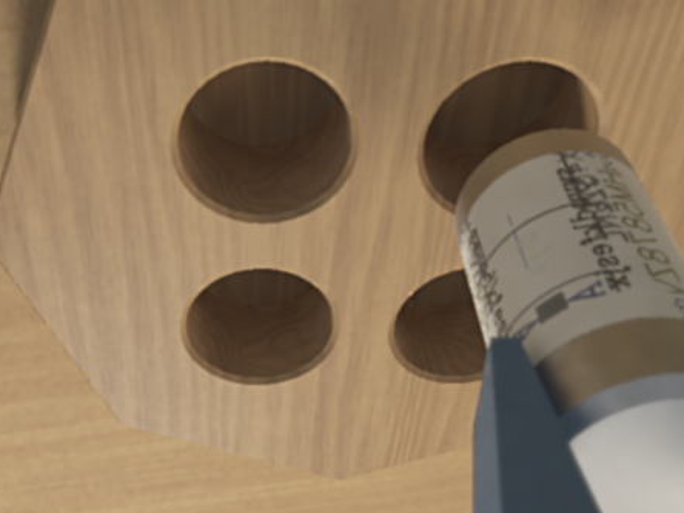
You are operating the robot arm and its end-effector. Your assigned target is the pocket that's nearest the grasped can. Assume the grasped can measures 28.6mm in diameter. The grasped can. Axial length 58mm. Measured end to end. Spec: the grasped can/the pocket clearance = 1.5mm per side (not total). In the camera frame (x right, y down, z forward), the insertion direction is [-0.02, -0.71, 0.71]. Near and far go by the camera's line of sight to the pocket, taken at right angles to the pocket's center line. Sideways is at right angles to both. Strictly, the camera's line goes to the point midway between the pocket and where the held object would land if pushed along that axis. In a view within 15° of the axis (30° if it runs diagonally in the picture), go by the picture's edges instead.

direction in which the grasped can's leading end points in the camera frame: [0.00, -0.68, 0.73]
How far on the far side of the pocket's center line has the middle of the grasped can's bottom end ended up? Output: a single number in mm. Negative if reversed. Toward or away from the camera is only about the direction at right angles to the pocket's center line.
-2.1
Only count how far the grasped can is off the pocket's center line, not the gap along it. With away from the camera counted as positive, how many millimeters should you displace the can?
2.1 mm
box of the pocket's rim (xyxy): [423, 64, 600, 217]
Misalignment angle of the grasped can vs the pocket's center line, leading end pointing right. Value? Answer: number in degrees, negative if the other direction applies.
0
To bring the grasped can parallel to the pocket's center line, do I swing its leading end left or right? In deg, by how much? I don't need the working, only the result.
0°
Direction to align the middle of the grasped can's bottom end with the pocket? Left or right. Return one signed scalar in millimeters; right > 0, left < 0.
-1.0
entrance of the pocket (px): (511, 145)
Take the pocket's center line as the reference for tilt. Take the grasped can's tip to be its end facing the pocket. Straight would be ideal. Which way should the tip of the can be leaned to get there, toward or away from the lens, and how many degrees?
Toward the lens, 2°
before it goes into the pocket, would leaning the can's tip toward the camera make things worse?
no
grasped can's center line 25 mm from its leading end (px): (581, 298)
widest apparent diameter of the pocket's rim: 185 px
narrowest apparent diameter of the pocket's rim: 143 px
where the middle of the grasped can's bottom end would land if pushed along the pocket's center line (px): (512, 134)
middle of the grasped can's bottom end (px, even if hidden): (541, 202)
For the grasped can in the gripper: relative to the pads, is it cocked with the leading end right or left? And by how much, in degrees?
1° right
